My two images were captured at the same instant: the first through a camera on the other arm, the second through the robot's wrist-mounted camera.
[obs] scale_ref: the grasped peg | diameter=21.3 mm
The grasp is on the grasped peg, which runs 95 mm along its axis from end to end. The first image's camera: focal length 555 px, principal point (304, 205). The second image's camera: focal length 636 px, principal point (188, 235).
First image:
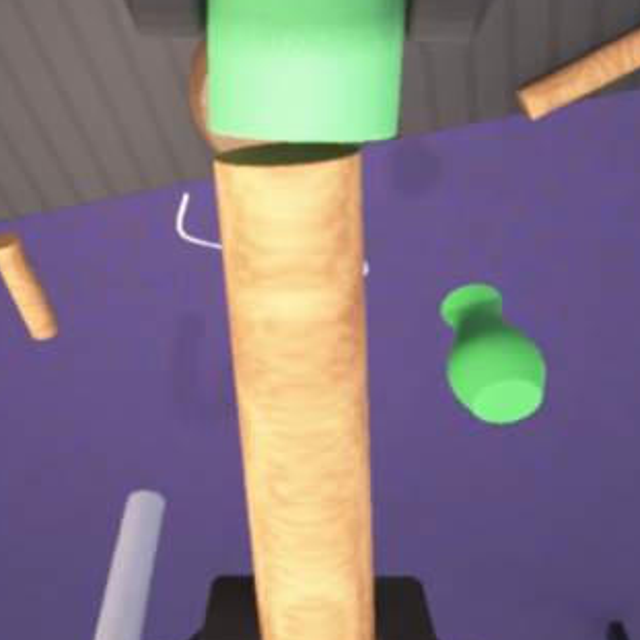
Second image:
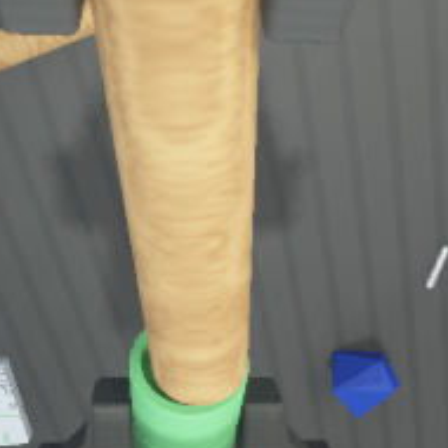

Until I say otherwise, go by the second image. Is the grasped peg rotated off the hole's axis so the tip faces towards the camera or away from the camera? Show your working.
If it were straight, the grasped peg would be seen about 30° from end-on
It's seen about 32° from end-on
Its back end leans 32 - 30 = 2° away from the camera, so its tip points towards the camera
Answer: Towards
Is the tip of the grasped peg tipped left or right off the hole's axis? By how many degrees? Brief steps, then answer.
Tip at (199, 361)
50 mm back along its center line: (188, 199)
If it were straight, that would be at (214, 206)
The difference has a component of 26.6 px left
At about 6.06 px/mm, that's 26.6 / 6.06 = 4.4 mm
Its back end leans asin(4.4 / 50) = 5° that way, so its tip points right
Answer: 5° right
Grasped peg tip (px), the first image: (287, 152)
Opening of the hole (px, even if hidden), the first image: (302, 131)
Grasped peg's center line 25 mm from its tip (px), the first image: (297, 309)
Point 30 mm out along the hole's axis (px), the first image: (297, 319)
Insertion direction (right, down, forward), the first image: [0.03, -0.97, -0.22]
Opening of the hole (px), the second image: (189, 360)
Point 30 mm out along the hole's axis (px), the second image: (194, 281)
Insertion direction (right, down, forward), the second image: [-0.04, 0.66, 0.75]
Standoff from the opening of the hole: 3.0 mm
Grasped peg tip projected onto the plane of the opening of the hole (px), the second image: (199, 368)
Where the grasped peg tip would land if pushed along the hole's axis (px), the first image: (287, 132)
